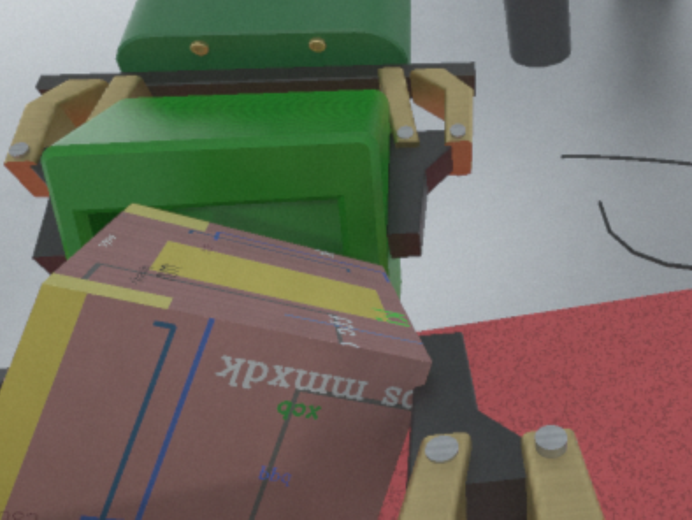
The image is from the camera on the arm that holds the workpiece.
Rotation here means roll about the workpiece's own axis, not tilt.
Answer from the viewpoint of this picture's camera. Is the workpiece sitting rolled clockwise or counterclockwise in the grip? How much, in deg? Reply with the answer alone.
Clockwise, 22 deg
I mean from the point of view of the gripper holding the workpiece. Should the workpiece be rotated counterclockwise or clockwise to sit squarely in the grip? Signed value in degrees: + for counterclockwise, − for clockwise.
+22
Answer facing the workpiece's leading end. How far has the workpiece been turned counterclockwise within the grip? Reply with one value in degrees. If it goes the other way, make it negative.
+22
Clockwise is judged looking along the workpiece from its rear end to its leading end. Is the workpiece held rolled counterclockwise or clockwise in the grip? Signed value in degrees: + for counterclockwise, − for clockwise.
-22
